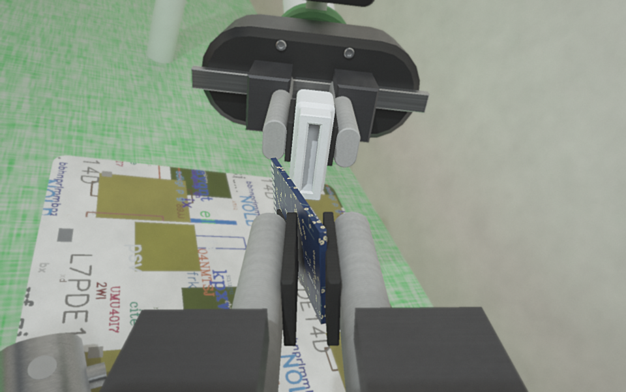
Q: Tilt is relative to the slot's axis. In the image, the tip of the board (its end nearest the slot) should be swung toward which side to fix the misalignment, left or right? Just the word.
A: right

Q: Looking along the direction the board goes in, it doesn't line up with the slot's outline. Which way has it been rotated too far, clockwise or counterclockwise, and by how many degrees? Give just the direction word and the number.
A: counterclockwise 6.9

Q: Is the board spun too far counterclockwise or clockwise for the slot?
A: Counterclockwise

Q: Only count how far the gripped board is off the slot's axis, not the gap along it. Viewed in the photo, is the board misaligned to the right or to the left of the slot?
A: Left

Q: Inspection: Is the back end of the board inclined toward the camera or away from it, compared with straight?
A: The back end is inclined 8.7° toward the camera.

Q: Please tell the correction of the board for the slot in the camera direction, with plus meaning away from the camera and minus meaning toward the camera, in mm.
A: -3.6 mm

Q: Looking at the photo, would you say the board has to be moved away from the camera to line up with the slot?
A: No
